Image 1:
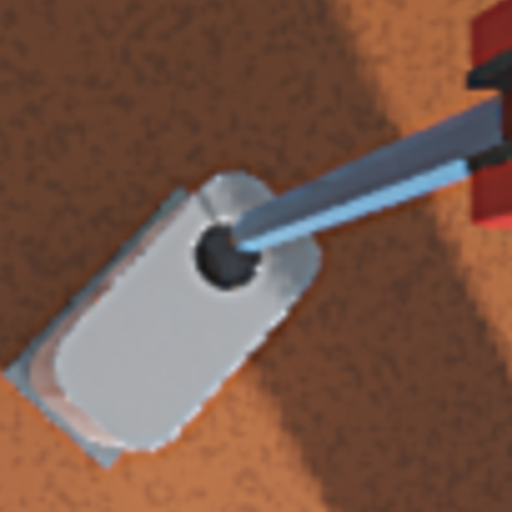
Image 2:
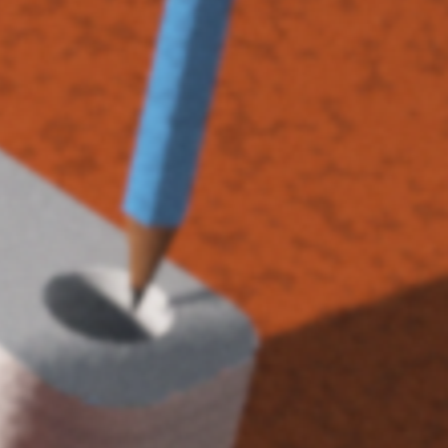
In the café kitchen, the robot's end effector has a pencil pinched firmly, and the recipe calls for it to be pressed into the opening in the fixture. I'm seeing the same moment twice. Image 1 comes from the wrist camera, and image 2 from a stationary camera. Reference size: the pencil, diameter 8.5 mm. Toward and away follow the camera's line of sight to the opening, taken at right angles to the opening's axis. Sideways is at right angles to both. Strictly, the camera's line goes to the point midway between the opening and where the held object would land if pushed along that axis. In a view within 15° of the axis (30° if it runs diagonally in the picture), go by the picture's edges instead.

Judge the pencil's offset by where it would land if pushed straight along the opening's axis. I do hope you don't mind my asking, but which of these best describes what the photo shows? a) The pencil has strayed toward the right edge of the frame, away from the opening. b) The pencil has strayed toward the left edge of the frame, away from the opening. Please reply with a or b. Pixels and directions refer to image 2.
a
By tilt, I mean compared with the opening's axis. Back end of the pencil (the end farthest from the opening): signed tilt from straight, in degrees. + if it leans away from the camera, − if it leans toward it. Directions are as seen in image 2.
-2.1°
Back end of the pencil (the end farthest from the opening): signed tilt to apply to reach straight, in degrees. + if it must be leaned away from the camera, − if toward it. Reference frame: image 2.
2.1°
